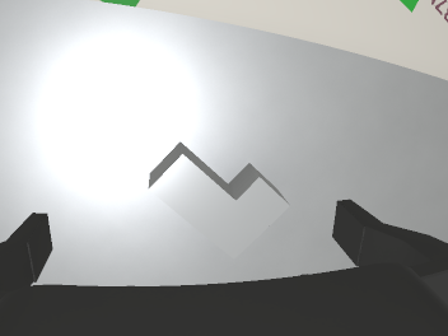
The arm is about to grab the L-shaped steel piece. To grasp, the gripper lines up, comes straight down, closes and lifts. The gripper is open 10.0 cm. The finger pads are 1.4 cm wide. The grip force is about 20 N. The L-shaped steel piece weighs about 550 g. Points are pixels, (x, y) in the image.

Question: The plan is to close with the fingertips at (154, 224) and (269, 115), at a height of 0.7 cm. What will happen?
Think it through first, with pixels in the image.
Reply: Way in: clear.
The fingers overlap it by 2.1 cm from their tips.
Width at the pads: 2.9 cm
Once gripped, the pads press on it about 5° from head-on.
Weight: about 550 g
Center of mass: (218, 199), 1.5 cm horizontally from the middle of where it's gripped
The pads can hold that.
Answer: It's held firmly, and lifts cleanly.
